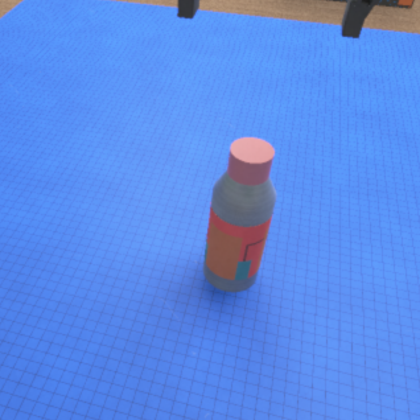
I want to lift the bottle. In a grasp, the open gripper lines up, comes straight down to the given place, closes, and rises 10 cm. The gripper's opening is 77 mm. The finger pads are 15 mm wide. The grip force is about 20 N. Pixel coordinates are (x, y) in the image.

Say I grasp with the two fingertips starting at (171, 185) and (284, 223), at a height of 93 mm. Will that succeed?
No
